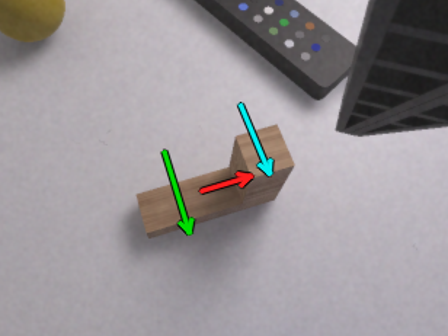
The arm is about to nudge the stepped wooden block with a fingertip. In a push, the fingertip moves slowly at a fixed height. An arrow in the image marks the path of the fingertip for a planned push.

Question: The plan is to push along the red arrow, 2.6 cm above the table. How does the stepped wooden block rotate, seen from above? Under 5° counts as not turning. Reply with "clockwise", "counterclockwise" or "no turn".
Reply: no turn
